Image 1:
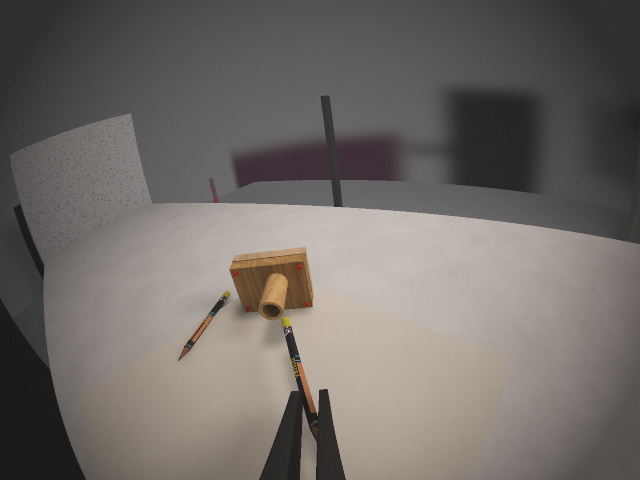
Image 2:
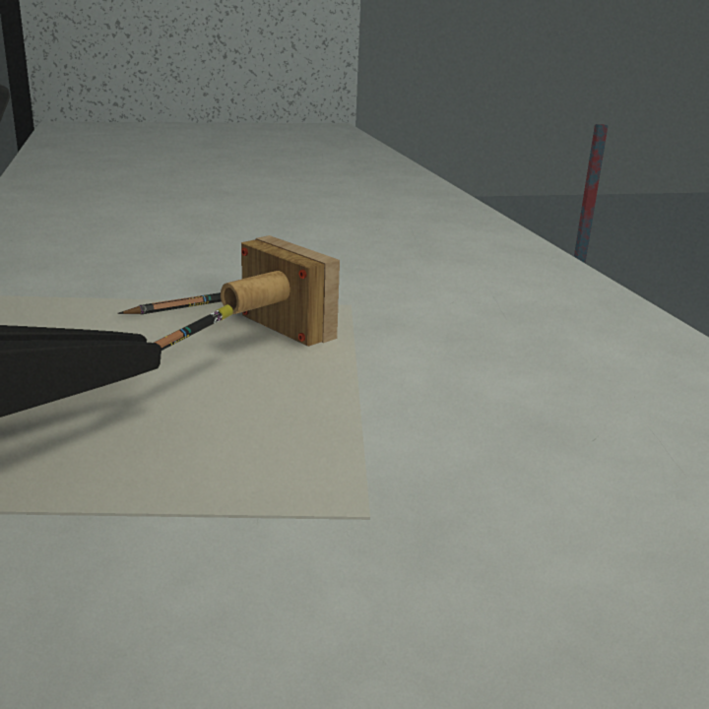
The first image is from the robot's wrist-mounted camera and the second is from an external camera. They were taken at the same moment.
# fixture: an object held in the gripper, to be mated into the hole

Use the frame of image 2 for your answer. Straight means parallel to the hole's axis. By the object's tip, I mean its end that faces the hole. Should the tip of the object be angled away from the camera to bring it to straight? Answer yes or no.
no

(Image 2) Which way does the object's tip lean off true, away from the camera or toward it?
Away

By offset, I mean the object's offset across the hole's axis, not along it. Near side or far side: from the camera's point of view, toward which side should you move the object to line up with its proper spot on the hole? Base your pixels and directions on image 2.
Far side

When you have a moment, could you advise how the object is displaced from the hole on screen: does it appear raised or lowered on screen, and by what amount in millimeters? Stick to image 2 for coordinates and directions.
Lowered, 6.9 mm

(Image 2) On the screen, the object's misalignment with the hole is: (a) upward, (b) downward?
(b) downward

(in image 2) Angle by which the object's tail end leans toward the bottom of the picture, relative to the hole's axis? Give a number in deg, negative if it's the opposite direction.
9
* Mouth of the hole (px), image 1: (270, 311)
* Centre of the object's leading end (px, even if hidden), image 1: (285, 319)
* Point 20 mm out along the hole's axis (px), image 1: (267, 328)
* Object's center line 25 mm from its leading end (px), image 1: (291, 342)
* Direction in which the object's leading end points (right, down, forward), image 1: [-0.26, -0.44, 0.86]
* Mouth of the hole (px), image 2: (229, 298)
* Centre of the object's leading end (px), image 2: (229, 309)
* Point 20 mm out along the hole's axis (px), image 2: (203, 305)
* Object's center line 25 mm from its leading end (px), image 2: (203, 323)
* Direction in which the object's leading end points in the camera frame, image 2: [0.52, -0.37, 0.77]
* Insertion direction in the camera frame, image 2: [0.72, -0.25, 0.65]
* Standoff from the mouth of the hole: 9.5 mm
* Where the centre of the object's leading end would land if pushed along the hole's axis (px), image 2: (241, 306)
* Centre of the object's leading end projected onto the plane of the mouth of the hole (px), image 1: (286, 311)
